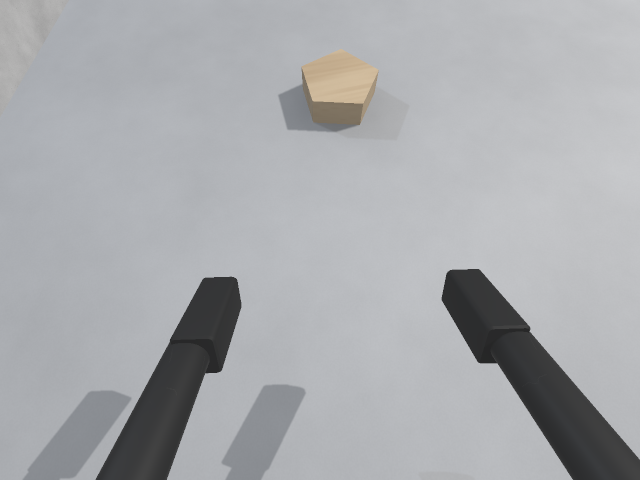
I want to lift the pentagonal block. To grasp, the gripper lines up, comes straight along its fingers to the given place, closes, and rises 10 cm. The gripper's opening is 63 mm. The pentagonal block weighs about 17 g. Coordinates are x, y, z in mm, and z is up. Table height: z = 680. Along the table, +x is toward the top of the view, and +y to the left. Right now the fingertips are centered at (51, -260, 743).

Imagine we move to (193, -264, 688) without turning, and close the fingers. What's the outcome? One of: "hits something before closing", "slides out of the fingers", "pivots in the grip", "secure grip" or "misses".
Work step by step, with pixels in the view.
Open fingertips: (287, 94) and (385, 92)
Their height above the table: 8 mm
Way in: clear.
The fingers overlap it by 20 mm from their tips.
Width at the pads: 43 mm
Once gripped, the pads press on it about 20° from head-on.
Weight: about 17 g
Center of mass: (338, 88)
The pads can hold that.
Answer: secure grip

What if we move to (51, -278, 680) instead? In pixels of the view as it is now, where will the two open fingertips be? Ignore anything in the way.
(306, 321) and (433, 317)
